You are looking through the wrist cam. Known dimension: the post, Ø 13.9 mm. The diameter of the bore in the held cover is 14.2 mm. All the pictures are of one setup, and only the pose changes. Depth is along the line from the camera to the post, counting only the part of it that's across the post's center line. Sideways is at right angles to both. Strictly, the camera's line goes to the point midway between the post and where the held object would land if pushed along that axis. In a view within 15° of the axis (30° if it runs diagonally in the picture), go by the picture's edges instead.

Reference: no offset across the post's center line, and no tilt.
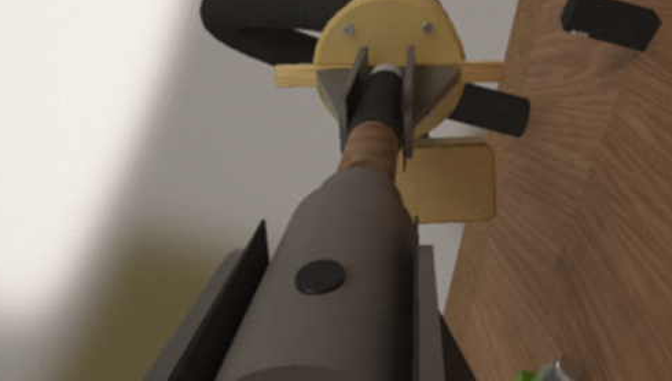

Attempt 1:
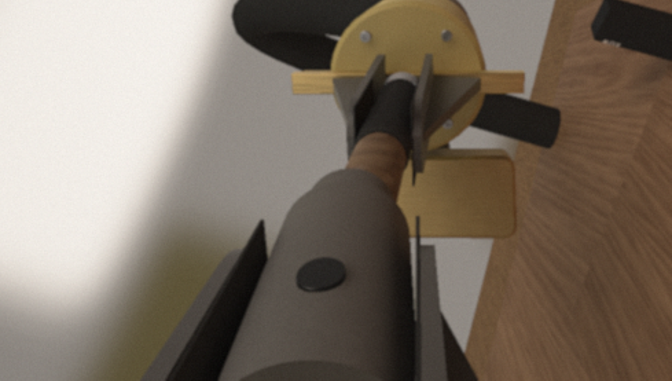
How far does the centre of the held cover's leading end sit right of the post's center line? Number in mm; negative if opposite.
-2

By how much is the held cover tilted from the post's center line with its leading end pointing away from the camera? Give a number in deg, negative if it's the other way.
+2
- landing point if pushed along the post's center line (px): x=356, y=194

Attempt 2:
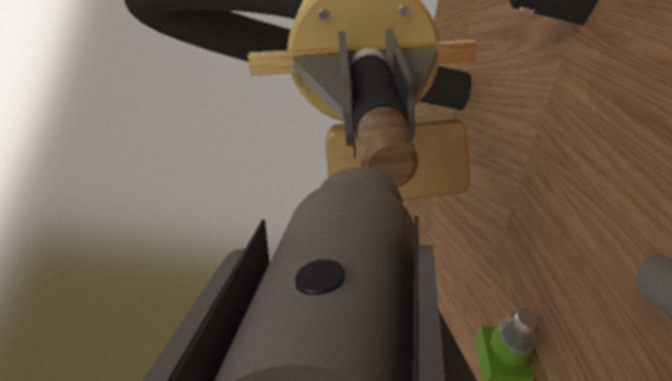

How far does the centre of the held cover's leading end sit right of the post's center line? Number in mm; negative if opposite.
-8

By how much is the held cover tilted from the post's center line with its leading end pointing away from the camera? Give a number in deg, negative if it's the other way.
+4
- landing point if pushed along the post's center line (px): x=356, y=172

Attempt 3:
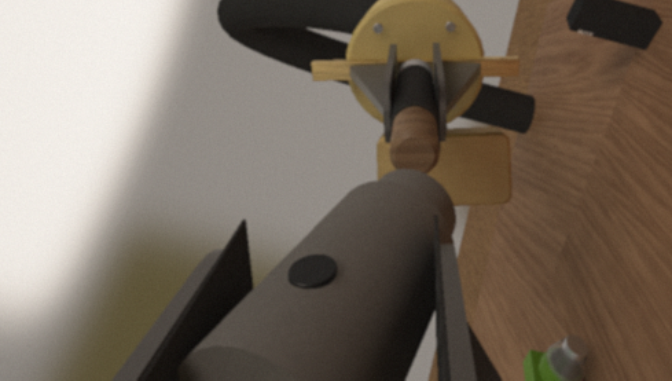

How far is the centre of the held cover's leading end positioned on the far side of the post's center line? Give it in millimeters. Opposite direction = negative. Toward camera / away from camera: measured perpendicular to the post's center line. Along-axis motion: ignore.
-3

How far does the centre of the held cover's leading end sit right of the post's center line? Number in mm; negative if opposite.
0

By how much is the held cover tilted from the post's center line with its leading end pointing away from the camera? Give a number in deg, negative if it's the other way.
0
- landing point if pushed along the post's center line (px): x=413, y=145

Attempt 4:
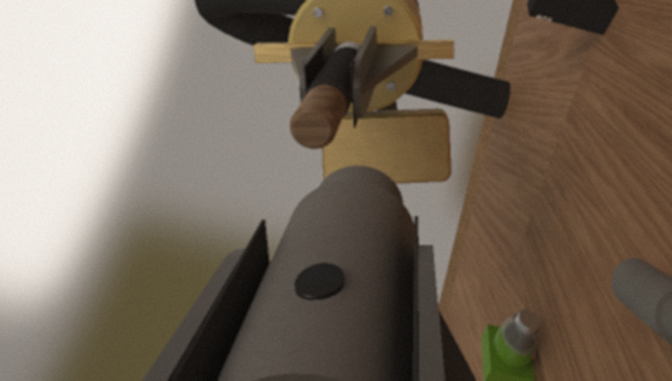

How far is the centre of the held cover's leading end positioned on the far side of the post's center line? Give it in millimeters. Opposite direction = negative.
-7

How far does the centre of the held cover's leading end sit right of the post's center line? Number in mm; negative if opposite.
+17

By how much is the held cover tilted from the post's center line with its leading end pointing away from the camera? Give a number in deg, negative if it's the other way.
0
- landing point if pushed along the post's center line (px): x=375, y=127

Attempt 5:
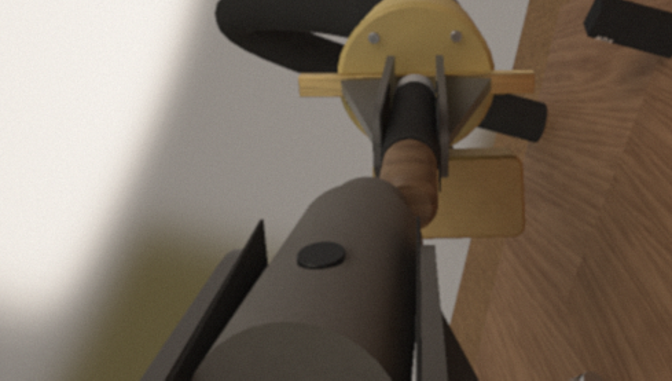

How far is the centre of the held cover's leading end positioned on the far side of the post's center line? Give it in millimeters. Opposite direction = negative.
+1

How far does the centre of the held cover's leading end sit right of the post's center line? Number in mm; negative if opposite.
-8

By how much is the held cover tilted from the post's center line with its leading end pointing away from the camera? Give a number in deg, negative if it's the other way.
+7
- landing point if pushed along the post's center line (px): x=371, y=208

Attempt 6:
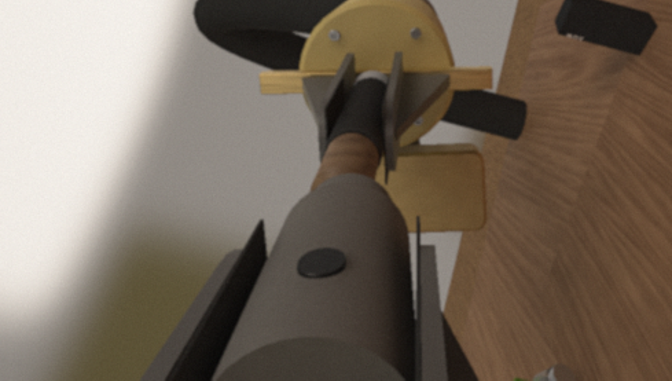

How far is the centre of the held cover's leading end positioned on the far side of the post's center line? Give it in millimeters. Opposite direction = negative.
-1

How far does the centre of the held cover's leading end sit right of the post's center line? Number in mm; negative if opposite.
+3

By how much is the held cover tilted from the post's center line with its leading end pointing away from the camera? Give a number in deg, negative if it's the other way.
+5
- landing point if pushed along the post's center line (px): x=354, y=198

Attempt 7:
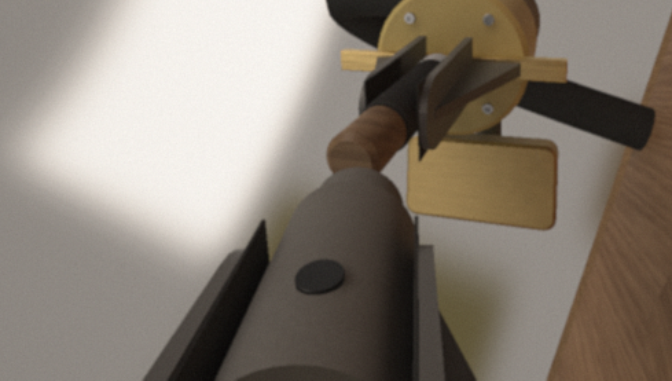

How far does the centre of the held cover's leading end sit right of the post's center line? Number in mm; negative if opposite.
+8

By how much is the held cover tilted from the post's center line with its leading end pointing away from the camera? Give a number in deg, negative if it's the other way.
+11
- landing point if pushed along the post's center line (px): x=380, y=180
